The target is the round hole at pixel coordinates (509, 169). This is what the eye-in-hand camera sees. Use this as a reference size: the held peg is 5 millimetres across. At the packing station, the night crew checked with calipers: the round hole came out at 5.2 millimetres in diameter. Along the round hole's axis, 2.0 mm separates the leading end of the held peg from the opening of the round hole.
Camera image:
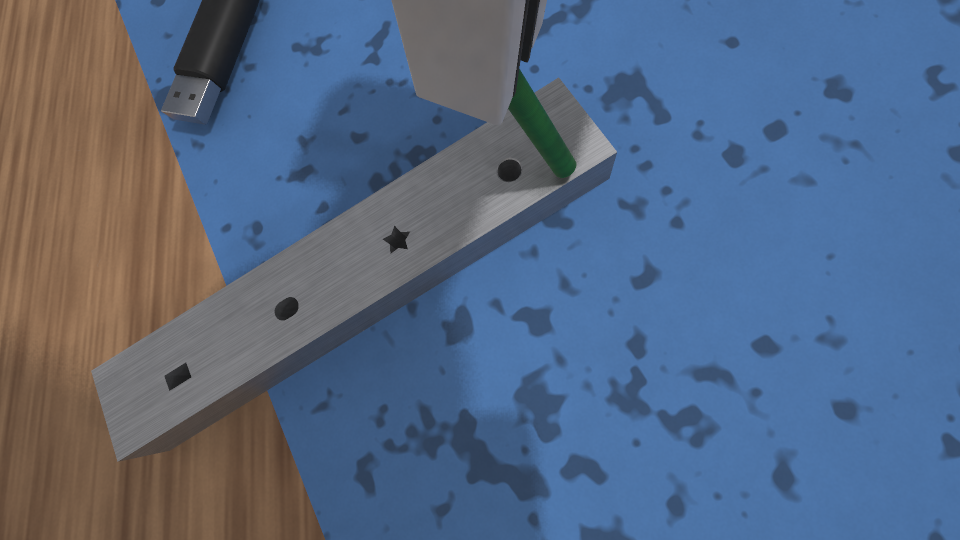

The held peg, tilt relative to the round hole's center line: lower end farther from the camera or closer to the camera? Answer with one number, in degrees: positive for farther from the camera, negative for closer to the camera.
-10
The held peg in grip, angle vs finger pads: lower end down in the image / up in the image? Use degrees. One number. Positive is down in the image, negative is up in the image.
1
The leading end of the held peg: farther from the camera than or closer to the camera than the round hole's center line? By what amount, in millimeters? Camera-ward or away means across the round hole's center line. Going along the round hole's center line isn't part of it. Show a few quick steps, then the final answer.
Lower end at (564,167), round hole at (509,169)
Gap along the axis ≈ 2.0 mm
Pushed straight in, it lands at (564,171)
Its miss has a component of 8.2 px closer to the camera
Scale that way ≈ 4.29 px/mm
Offset = 8.2 / 4.29 = 1.9 mm
So: closer, 1.9 mm
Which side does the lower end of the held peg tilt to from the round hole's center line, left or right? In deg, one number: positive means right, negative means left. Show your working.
Lower end at (564,167)
20 mm back along its center line: (524,106)
If it were straight, that would be at (567,113)
The difference has a component of 41.9 px left
At about 6.06 px/mm, that's 41.9 / 6.06 = 6.9 mm
Its back end leans asin(6.9 / 20) = 20° that way, so its lower end points right
So: 20
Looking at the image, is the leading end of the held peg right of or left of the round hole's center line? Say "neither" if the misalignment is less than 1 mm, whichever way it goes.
right
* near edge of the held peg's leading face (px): (565,177)
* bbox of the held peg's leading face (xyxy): [553, 156, 576, 177]
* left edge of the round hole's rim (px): (497,171)
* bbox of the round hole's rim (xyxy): [497, 158, 521, 181]
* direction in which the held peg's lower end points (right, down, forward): [0.50, 0.33, 0.80]
